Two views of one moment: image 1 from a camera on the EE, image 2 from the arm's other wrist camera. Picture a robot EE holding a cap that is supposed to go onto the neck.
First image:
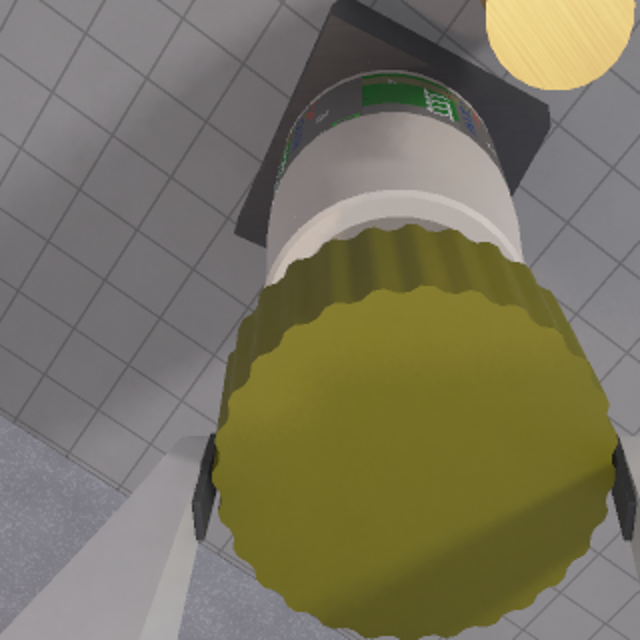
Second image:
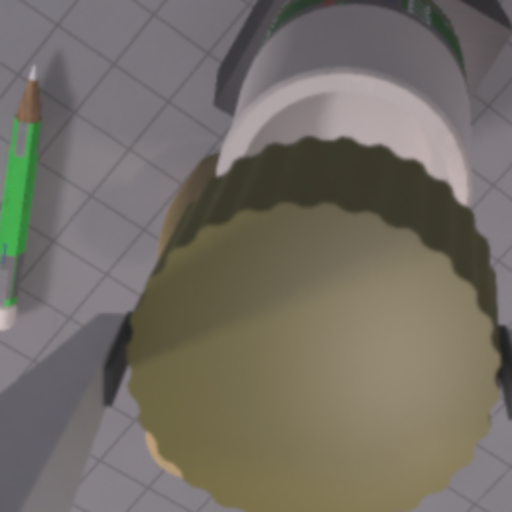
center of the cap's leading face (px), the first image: (404, 397)
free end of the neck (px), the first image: (398, 325)
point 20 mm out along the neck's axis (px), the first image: (401, 371)
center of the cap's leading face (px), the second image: (331, 289)
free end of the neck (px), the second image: (344, 191)
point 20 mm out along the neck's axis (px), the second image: (338, 232)
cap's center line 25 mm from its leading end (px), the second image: (313, 368)
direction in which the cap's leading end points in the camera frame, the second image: [0.03, -0.31, 0.95]
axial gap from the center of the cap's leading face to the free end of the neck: 36 mm
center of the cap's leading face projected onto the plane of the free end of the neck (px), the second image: (343, 207)
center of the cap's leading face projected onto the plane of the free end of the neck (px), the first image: (398, 308)
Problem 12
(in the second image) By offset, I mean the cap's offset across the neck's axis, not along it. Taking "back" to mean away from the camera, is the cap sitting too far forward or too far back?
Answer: too far back
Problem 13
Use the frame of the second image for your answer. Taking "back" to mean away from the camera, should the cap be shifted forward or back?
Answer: forward
